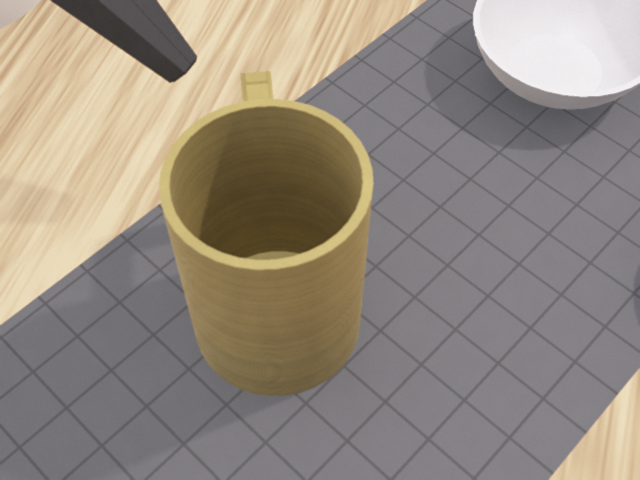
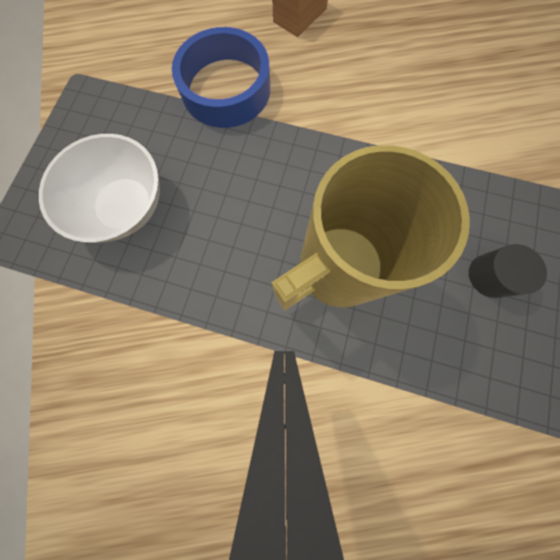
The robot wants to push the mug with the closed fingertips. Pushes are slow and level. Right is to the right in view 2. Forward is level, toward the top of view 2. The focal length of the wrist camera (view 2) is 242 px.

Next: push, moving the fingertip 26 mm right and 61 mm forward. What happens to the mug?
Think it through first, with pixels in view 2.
The push goes from (284, 356) to (329, 245).
In view 2, it goes mostly up.
The center of mass is at (348, 255). Projected to the push's height, it's at (361, 239).
The push's line passes left of the center of mass.
Pushing up, left of the center of mass, turns it clockwise.
Answer: It slides, and turns clockwise by about 20° (seen from above).

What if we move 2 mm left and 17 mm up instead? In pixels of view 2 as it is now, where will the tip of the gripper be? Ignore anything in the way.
(279, 361)

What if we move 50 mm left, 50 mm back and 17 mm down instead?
(193, 447)

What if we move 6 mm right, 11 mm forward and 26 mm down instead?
(293, 334)

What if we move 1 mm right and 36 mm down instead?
(285, 350)

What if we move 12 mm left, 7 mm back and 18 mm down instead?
(264, 364)

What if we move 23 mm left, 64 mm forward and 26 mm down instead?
(249, 253)

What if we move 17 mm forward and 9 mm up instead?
(284, 322)

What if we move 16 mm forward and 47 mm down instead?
(284, 326)
